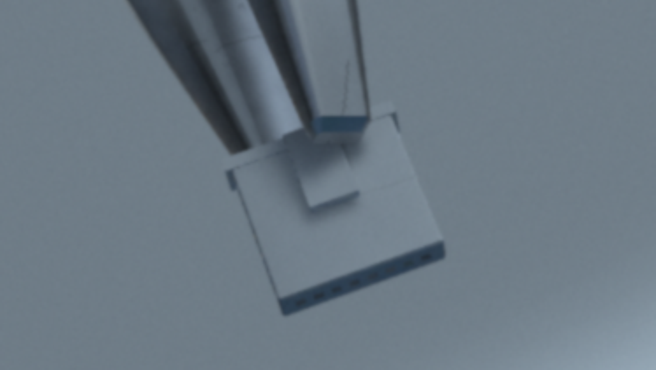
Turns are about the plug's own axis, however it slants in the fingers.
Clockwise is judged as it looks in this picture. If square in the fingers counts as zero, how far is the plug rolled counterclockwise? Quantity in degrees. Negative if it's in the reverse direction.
+31
